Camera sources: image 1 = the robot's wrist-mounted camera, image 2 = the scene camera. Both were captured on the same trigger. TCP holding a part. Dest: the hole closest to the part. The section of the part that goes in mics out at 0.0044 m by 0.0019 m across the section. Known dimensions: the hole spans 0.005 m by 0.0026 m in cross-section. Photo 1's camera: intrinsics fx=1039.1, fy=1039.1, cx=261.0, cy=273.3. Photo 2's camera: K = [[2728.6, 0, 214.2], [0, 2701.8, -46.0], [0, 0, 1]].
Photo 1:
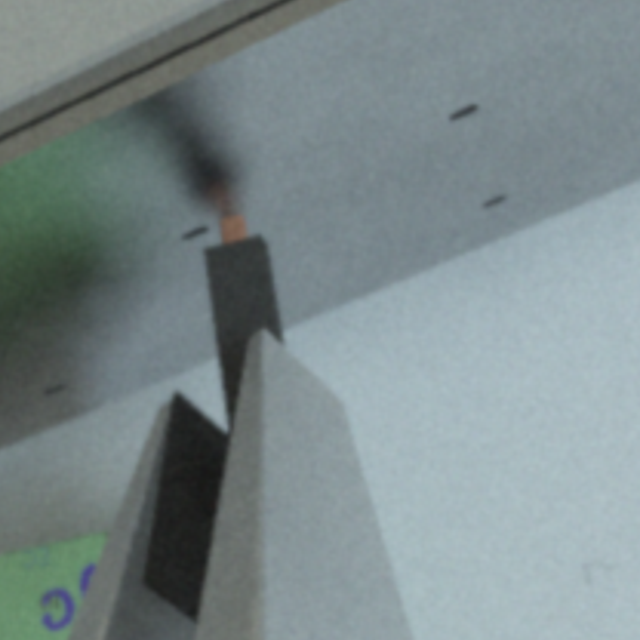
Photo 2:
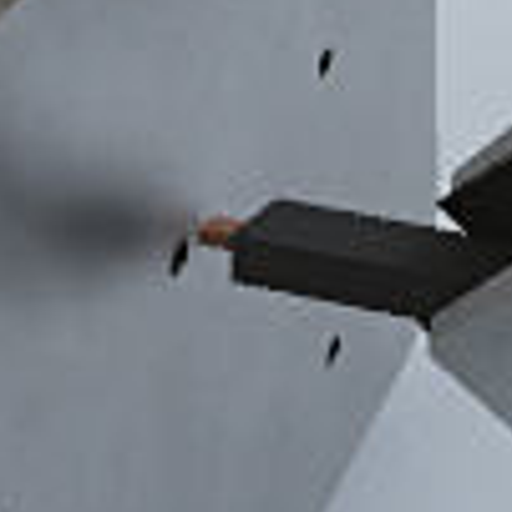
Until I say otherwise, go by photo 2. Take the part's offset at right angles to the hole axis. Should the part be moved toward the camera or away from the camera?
toward the camera

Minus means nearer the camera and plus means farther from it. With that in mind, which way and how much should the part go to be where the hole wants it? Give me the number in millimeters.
-6 mm

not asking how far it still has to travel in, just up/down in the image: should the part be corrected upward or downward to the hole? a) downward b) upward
a

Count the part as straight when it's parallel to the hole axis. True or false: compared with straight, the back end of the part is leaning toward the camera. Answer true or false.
true

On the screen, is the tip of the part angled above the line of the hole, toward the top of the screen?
Yes

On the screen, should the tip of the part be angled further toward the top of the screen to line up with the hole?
No
